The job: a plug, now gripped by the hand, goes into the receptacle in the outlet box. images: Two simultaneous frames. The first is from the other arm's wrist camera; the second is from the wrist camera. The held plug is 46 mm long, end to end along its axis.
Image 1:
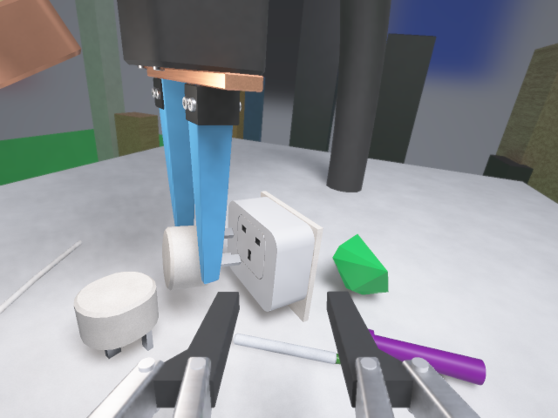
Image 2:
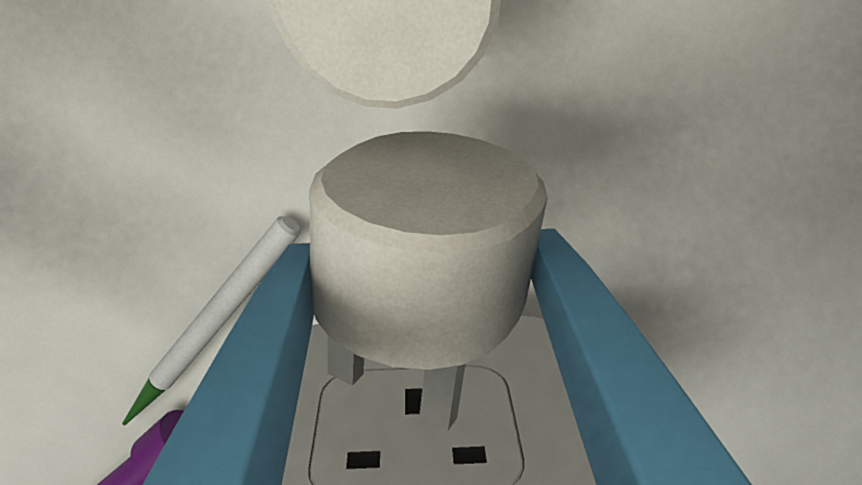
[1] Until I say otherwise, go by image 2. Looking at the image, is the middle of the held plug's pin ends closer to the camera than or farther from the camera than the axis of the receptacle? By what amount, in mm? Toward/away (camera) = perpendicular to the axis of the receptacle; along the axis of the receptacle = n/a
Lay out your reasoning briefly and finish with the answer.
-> Image 2: tip at (413, 369), receptacle at (415, 424)
Image 1: tip at (233, 252), receptacle at (249, 246)
Let g be the gap along the axis, d the offset away from image 2's camera, and s the offset to the right in image 2
s ≈ 0.1 mm
In image 2 it looks 11.3 mm out along the axis: 0.72 g + 0.7 d = 11.3
In image 1 it looks 1.9 mm across the axis (down is positive): 0.85 d - 0.53 s = 1.9
Solving: g = 13.5 mm, d = 2.3 mm
So: Farther, 2.3 mm
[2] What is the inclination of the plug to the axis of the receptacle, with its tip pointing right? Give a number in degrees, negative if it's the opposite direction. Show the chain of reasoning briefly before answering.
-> Tip at (413, 369)
30 mm back along its center line: (425, 252)
If it were straight, that would be at (408, 247)
The difference has a component of 16.1 px right
At about 5.25 px/mm, that's 16.1 / 5.25 = 3.1 mm
Its back end leans asin(3.1 / 30) = 6° that way, so its tip points left
So: -6
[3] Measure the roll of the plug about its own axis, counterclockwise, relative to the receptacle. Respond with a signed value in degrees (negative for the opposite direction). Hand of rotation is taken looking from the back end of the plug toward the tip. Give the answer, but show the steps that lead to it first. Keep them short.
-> Across its tip, its midline runs from (358, 344) to (473, 396)
Matched to the receptacle, that would run from (347, 367) to (479, 372)
So it's rolled about 31° clockwise
So: -31
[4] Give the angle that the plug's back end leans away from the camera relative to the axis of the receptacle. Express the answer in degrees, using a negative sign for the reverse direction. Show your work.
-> If it were straight, the plug would be seen about 50° from end-on
It's seen about 47° from end-on
Its back end leans 50 - 47 = 3° closer to the camera, so its tip points farther from the camera
So: -3
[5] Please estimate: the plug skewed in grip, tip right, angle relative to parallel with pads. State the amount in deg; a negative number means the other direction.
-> -7
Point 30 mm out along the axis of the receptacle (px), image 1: (211, 254)
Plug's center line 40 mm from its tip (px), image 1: (175, 258)
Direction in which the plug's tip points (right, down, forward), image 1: [0.88, -0.04, 0.47]
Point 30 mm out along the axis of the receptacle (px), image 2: (411, 312)
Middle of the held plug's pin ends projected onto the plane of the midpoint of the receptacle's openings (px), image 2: (415, 417)
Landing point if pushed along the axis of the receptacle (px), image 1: (249, 248)
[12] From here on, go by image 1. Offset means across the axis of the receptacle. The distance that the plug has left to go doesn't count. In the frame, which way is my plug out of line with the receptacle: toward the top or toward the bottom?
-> bottom
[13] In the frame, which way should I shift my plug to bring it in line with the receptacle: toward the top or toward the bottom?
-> top
